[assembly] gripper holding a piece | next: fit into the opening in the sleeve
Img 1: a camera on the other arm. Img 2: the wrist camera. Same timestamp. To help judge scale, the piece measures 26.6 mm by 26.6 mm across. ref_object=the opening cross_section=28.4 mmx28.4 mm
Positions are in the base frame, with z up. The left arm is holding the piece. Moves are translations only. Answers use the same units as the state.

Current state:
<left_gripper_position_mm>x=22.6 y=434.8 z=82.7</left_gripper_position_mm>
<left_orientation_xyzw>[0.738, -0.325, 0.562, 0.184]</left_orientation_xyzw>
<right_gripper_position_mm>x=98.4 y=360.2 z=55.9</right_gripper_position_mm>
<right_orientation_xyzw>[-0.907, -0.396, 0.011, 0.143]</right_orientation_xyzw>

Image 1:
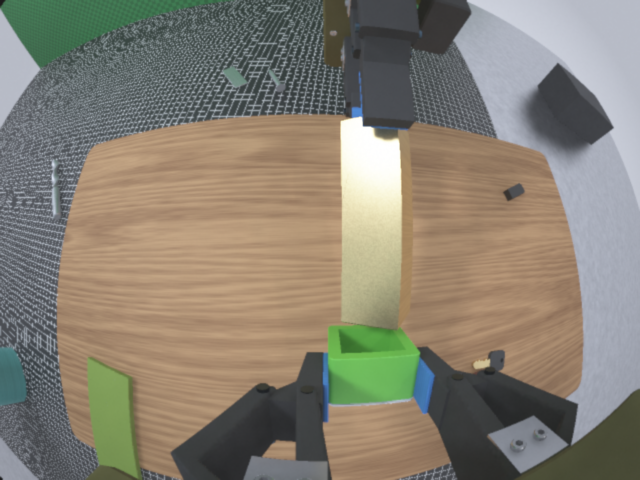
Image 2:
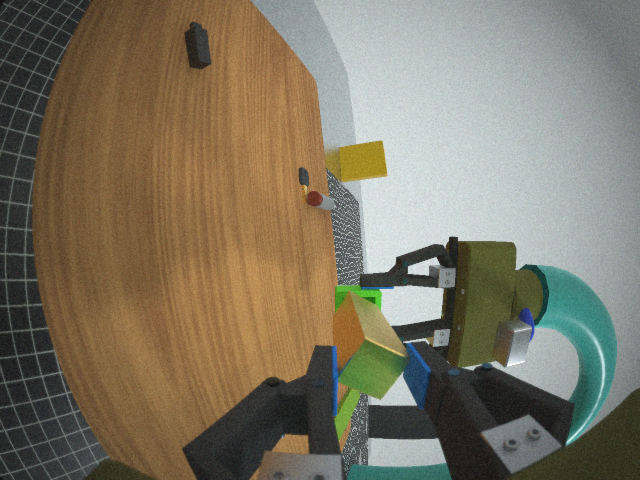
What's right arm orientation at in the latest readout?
[-0.907, -0.396, 0.011, 0.143]

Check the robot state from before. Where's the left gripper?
x=22.6 y=434.8 z=82.7
